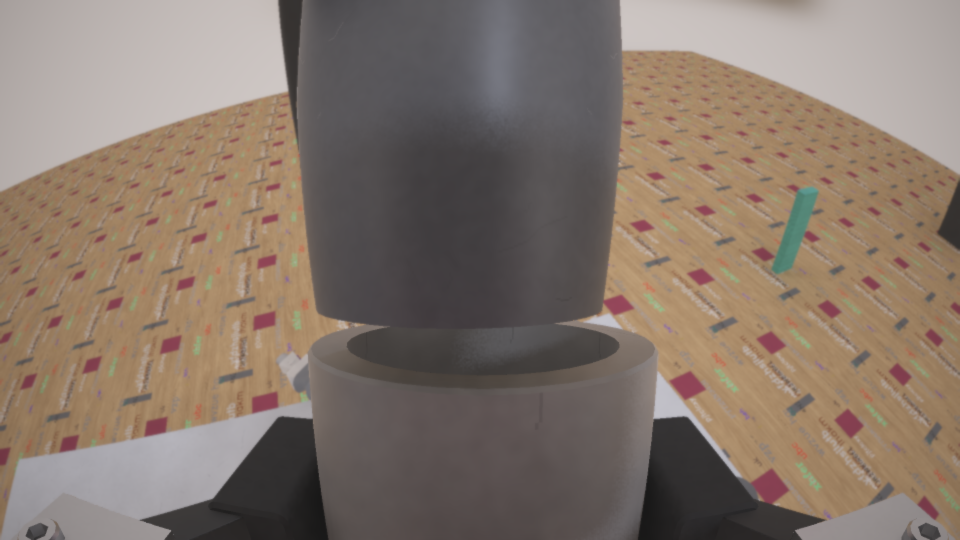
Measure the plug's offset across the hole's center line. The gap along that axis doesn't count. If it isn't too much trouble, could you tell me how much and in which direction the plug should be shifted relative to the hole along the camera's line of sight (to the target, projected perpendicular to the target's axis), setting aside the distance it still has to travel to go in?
9 mm away from the camera

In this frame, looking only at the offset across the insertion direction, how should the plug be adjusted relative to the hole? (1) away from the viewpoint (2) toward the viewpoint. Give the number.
1

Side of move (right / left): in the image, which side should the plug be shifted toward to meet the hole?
Right
